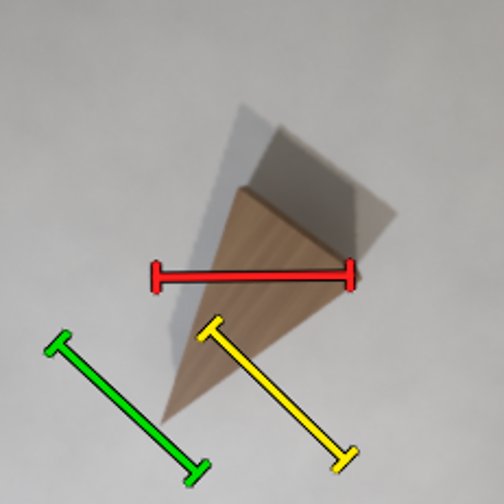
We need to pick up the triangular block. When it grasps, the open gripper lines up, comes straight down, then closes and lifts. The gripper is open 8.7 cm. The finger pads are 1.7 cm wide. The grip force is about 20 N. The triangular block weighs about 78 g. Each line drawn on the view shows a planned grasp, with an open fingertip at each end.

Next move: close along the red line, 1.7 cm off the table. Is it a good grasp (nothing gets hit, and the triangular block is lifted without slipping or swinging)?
No.
